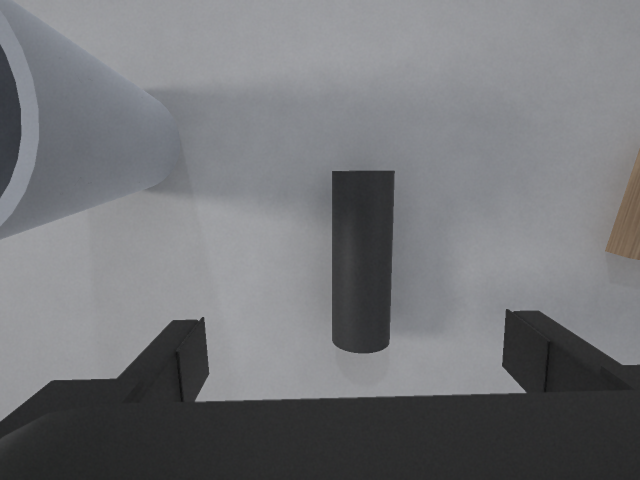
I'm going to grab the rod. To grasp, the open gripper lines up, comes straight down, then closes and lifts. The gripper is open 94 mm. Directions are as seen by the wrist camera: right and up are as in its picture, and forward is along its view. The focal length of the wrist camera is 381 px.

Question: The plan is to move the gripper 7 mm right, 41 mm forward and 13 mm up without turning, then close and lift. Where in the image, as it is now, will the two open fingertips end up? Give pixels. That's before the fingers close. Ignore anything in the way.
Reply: (251, 288) and (472, 282)

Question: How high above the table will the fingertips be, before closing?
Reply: 31 mm

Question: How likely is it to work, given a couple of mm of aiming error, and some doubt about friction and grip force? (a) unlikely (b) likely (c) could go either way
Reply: a

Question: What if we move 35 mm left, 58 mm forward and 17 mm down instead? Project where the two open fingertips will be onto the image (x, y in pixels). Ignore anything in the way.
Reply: (168, 348) and (368, 343)
